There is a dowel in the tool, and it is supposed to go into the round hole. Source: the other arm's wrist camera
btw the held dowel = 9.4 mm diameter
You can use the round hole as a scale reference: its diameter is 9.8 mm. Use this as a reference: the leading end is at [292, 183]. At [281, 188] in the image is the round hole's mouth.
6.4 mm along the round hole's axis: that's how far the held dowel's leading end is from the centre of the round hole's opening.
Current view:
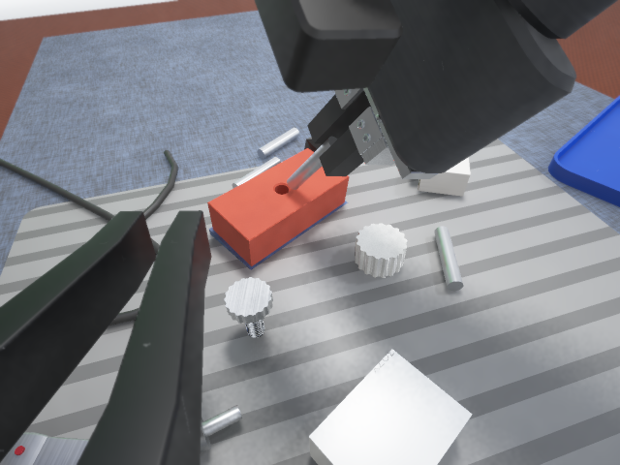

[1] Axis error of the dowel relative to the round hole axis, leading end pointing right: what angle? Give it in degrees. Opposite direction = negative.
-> -29
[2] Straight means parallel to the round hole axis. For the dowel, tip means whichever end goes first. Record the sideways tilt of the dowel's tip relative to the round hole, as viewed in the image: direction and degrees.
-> Left, 29°
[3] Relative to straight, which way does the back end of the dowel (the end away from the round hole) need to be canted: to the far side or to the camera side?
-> Far side
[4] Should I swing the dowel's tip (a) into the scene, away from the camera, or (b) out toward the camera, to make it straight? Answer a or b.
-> b
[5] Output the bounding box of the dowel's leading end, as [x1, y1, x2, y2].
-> [286, 177, 298, 189]
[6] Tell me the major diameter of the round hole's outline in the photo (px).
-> 14 px
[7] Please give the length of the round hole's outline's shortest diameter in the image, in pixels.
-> 10 px
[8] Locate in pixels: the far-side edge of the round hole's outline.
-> [281, 183]
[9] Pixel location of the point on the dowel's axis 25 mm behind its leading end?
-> [313, 163]
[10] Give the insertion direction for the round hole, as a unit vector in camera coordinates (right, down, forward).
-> [-0.06, 0.65, 0.76]
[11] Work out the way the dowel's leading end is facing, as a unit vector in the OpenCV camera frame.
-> [-0.55, 0.39, 0.74]
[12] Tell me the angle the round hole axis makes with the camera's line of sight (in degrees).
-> 47 degrees
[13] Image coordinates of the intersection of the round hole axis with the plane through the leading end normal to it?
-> [281, 181]
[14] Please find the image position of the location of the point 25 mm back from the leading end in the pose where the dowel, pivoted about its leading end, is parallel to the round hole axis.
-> [294, 153]
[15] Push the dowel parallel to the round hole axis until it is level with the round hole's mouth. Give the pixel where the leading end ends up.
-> [292, 190]
